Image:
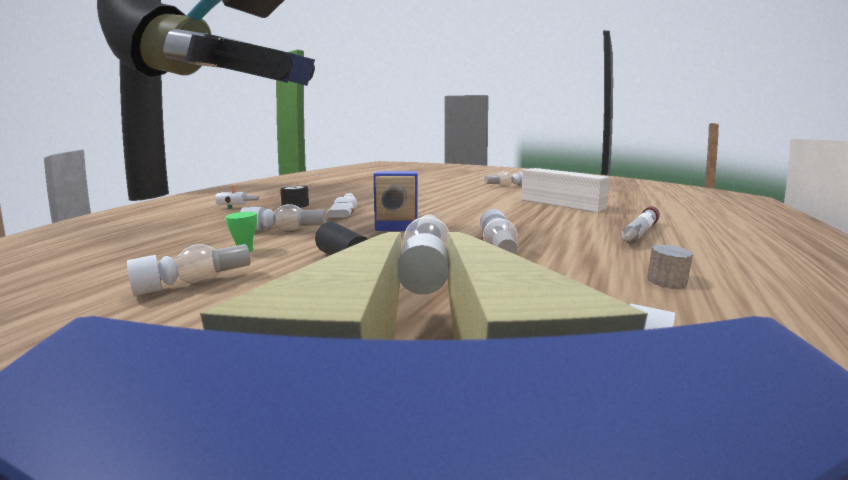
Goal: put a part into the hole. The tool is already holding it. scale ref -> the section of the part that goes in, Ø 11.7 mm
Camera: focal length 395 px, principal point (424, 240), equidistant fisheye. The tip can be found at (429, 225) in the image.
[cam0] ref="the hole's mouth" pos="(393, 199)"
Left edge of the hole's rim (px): (383, 199)
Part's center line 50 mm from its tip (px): (424, 256)
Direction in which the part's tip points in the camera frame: [0.05, -0.27, 0.96]
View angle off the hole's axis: 11°
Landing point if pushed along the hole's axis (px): (429, 202)

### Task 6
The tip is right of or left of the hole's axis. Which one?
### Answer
Right

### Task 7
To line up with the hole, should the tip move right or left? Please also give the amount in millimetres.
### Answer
Left, 23.7 mm

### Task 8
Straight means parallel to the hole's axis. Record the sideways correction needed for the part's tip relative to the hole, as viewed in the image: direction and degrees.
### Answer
Left, 2°

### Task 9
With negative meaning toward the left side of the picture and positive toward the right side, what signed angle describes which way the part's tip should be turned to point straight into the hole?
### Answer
-2°

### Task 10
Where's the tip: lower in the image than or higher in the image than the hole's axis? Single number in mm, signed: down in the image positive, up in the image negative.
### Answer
1.8

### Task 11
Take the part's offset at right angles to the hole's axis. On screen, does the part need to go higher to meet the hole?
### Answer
Yes
